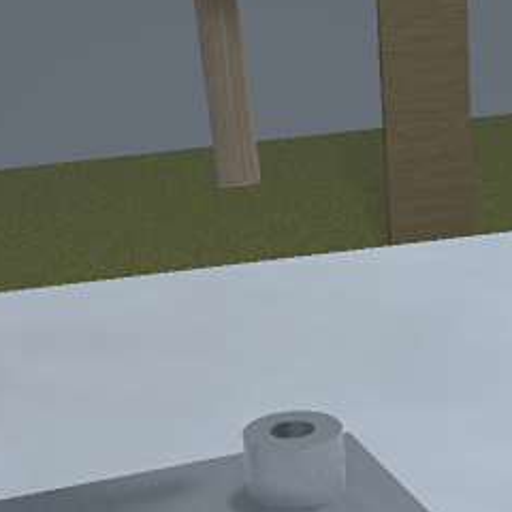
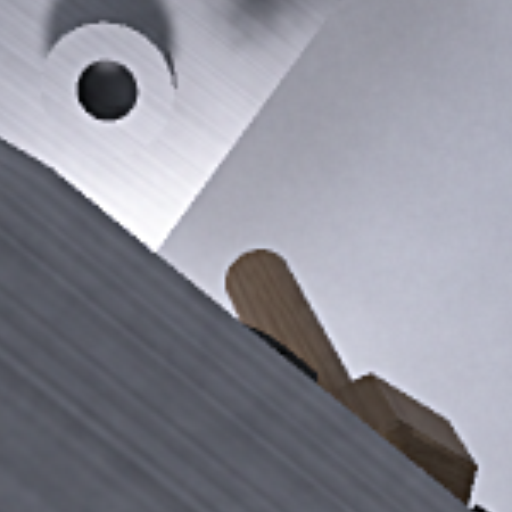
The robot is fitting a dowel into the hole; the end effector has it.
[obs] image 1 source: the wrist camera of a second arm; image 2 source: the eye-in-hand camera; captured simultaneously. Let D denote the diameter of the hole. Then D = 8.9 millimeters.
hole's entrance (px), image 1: (292, 429)
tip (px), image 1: (239, 184)
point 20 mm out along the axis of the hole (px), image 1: (284, 331)
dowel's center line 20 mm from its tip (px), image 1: (226, 83)
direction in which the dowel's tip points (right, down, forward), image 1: [0.13, 0.99, 0.10]
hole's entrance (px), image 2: (107, 90)
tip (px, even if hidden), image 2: (257, 278)
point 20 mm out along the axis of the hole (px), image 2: (98, 114)
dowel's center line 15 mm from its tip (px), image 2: (285, 332)
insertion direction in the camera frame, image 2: [-0.10, -0.39, 0.92]
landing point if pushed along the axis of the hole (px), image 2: (248, 201)
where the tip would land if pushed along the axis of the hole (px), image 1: (257, 385)

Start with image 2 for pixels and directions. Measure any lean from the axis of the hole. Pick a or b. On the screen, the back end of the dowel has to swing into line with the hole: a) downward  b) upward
b

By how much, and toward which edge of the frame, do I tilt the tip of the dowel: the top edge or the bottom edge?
10.1° toward the bottom edge

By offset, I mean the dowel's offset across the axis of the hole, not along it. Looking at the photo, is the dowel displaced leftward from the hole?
No

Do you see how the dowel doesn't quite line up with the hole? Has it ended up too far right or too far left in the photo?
It's ended up too far right.

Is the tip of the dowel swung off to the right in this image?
No.

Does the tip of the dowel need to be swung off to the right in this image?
Yes.

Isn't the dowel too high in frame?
No

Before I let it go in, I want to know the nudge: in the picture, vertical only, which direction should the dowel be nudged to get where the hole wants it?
Up

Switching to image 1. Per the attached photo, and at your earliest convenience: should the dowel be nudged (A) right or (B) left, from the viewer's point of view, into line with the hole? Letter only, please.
A

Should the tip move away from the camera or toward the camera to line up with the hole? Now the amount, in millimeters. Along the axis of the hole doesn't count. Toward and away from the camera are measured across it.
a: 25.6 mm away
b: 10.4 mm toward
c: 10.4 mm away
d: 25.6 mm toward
d

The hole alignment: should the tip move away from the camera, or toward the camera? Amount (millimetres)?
25.6 mm toward
